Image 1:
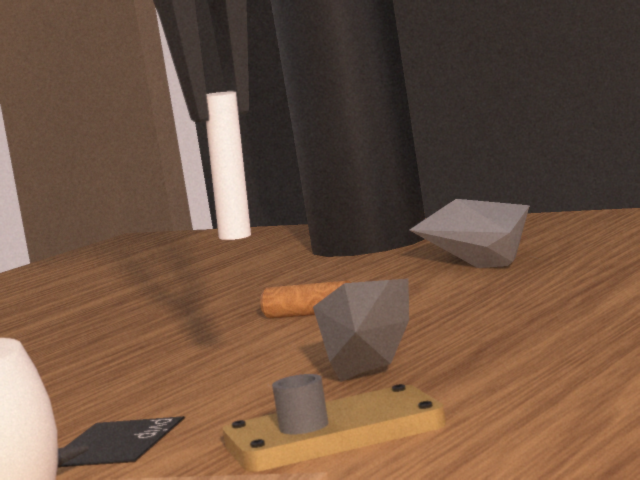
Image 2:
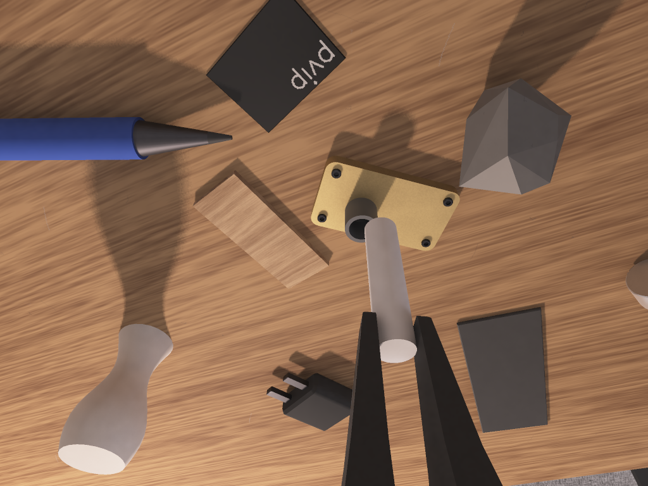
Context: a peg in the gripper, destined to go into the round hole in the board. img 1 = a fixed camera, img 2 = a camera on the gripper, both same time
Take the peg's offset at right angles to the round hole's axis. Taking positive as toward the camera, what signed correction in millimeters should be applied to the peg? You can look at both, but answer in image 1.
+31.2 mm
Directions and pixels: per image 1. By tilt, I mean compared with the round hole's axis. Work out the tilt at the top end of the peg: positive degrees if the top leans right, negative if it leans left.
+3°
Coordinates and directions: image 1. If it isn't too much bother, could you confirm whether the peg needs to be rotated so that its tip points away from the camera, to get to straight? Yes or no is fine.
No
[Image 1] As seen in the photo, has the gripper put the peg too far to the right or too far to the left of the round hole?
It has put it too far to the left.
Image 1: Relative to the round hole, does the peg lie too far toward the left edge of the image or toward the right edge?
It lies too far toward the left edge.
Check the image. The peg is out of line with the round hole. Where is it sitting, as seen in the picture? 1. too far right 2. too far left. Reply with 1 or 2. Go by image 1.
2
